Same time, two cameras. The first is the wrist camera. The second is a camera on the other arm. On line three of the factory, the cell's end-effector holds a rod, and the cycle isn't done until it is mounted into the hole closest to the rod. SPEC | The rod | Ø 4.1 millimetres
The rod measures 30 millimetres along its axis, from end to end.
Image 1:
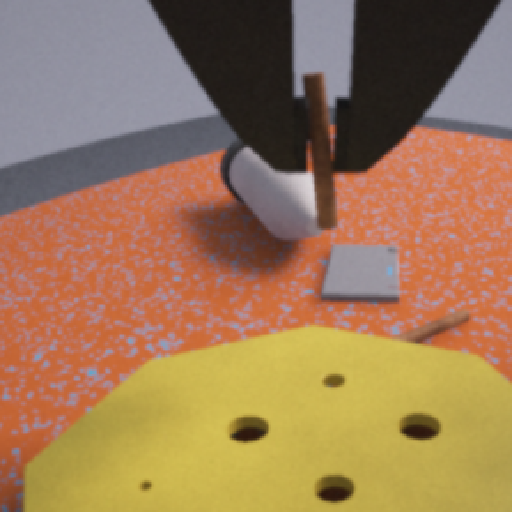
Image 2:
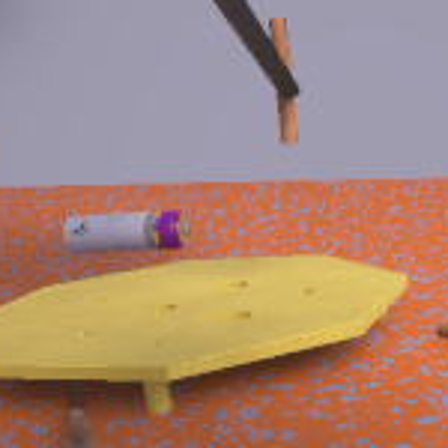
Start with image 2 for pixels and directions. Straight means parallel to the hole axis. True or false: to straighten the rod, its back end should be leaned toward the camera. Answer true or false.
true
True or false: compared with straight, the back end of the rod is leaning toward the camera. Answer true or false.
false
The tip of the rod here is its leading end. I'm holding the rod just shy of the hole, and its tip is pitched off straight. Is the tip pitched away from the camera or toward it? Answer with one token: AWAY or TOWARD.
TOWARD
